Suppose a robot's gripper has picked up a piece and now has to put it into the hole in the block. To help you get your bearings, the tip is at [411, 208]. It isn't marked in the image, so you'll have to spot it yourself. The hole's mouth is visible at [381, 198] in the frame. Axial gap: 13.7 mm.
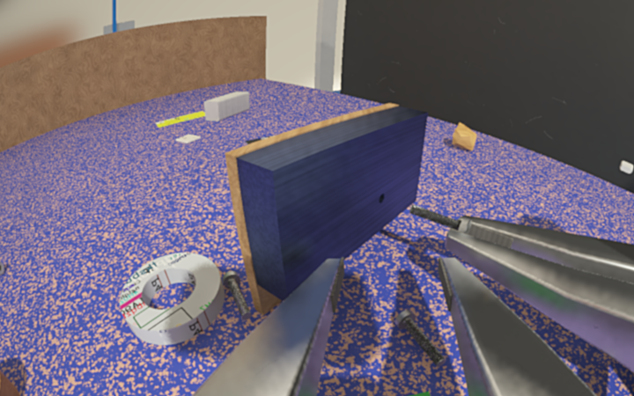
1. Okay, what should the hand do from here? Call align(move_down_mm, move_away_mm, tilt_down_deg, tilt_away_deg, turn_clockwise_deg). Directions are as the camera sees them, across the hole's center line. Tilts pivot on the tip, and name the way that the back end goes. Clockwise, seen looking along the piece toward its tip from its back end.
align(0.0, 0.0, 0, 0, 0)
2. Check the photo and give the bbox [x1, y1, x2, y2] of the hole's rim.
[378, 193, 384, 203]
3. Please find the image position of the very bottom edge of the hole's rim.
[380, 203]
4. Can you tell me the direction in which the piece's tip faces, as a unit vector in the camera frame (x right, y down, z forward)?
[-0.86, -0.33, 0.39]
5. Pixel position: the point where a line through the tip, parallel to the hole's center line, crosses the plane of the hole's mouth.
[381, 198]
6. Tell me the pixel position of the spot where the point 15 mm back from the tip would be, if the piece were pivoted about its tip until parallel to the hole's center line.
[447, 221]
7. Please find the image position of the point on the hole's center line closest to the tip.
[411, 208]
